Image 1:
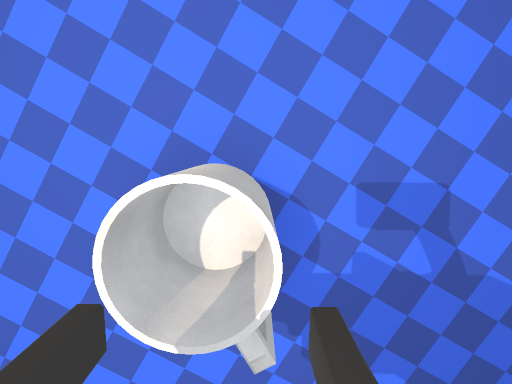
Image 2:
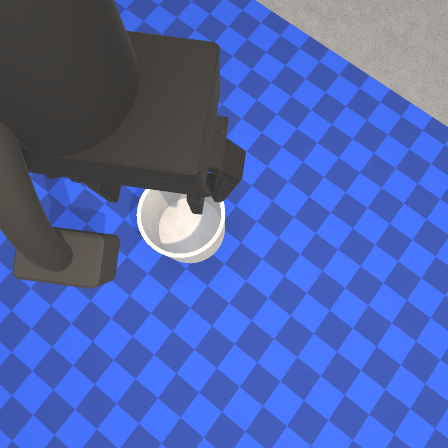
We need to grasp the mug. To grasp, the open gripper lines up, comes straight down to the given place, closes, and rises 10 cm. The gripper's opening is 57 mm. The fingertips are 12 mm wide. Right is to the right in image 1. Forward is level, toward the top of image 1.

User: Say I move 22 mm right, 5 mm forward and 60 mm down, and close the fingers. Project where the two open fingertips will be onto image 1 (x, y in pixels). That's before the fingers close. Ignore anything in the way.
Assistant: (214, 241) and (330, 243)

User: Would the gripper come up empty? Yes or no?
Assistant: No
